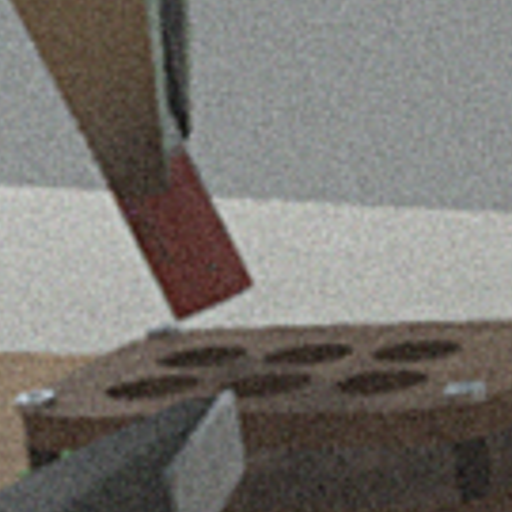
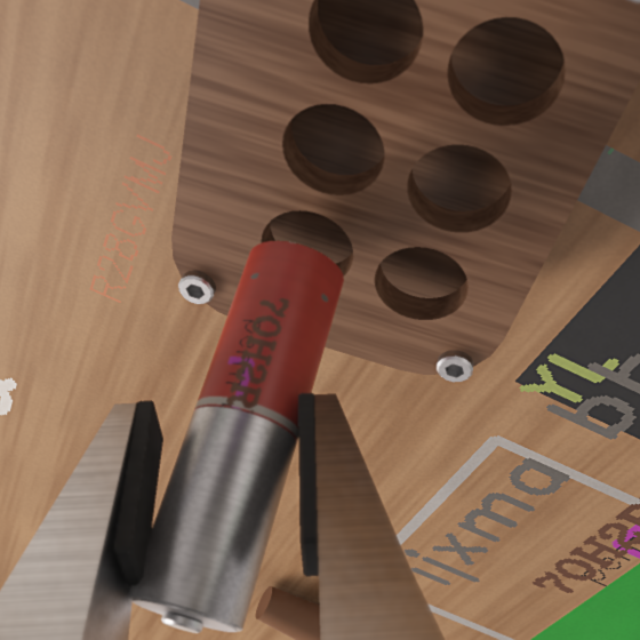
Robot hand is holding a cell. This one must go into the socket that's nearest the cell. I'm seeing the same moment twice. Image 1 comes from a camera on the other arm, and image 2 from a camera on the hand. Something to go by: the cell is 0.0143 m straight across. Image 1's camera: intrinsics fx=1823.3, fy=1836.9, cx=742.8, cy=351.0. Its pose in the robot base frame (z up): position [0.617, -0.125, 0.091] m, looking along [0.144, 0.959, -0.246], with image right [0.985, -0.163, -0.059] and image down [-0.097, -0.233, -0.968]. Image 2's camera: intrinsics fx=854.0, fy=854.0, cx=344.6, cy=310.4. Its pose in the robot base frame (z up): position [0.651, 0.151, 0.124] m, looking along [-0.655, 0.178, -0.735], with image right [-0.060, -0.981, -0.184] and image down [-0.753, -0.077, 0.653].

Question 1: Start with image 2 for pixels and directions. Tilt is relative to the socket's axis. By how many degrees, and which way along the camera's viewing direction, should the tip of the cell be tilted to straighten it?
21° away from the camera

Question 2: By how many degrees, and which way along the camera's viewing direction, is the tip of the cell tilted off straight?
21° toward the camera

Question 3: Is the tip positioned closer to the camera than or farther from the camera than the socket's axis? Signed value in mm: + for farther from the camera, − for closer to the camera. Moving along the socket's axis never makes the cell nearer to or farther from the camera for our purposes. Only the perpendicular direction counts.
-4
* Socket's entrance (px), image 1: [202, 356]
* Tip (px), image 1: [216, 304]
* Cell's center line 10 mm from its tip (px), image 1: [188, 249]
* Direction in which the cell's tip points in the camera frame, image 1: [0.40, 0.89, 0.19]
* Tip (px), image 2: [297, 266]
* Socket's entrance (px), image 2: [307, 249]
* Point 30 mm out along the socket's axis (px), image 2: [257, 388]
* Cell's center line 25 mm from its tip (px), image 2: [246, 424]
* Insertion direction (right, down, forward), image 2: [0.18, -0.65, 0.73]
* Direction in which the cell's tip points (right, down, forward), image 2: [0.24, -0.86, 0.45]
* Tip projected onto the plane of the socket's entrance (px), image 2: [309, 232]
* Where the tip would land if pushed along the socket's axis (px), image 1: [223, 355]

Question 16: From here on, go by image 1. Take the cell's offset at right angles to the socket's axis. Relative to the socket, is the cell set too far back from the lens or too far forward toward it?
Too far forward toward the lens, 1 mm.

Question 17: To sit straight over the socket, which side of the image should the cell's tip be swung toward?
Left

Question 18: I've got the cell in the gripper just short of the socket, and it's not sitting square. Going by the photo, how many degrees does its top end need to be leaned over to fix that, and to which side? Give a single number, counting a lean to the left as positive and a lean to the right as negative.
-19°
